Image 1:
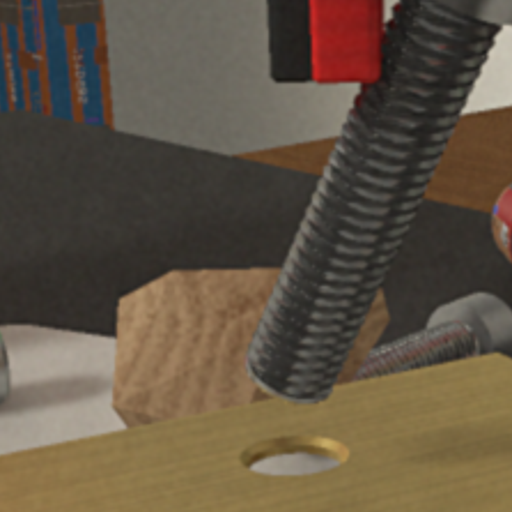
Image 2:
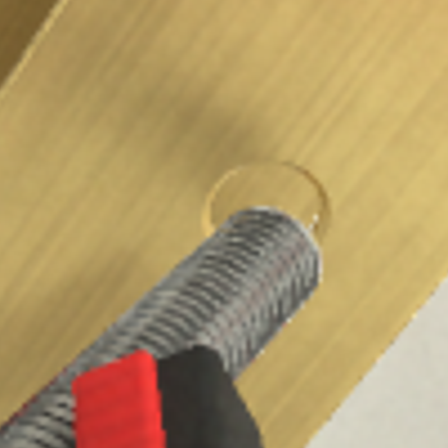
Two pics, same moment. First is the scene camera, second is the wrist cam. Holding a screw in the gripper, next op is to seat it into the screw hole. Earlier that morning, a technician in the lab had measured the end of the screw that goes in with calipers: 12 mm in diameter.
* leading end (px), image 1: [287, 375]
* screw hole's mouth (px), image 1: [294, 455]
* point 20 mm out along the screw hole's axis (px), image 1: [286, 303]
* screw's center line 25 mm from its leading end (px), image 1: [359, 214]
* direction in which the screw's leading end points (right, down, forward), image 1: [-0.37, 0.73, 0.57]
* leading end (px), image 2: [271, 256]
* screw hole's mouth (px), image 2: [266, 216]
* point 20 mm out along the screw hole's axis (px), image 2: [287, 316]
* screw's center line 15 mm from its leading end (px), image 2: [210, 317]
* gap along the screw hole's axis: 11.3 mm
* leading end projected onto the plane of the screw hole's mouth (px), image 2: [260, 202]
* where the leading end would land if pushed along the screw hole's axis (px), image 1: [291, 460]
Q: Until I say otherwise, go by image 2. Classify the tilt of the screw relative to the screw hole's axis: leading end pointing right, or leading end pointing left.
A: right
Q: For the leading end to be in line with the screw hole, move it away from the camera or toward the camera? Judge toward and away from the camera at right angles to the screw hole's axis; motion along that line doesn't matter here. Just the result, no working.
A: away
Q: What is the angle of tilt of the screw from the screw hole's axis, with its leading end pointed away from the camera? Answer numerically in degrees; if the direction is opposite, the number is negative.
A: +11
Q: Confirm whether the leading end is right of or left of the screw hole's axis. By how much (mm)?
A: 0.3 mm left
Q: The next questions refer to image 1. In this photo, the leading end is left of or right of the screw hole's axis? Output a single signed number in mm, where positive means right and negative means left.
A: -0.4
